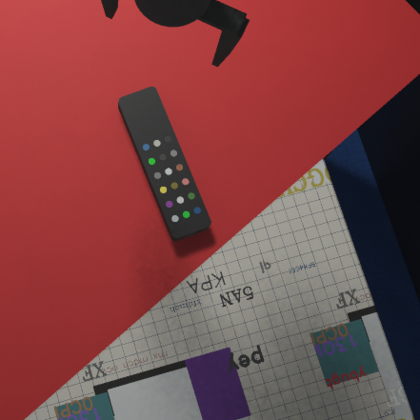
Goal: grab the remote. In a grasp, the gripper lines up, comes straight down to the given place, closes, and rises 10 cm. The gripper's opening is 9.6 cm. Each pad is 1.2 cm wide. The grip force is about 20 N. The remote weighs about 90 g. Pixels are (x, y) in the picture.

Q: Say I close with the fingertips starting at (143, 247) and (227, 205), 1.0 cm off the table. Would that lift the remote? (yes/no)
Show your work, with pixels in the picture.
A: Way in: clear.
The fingers overlap it by 0.7 cm from their tips.
Width at the pads: 4.2 cm
Once gripped, the pads press on it about 5° from head-on.
Weight: about 90 g
Center of mass: (163, 163), 6.9 cm horizontally from the middle of where it's gripped
The pads can hold that.
Answer: yes
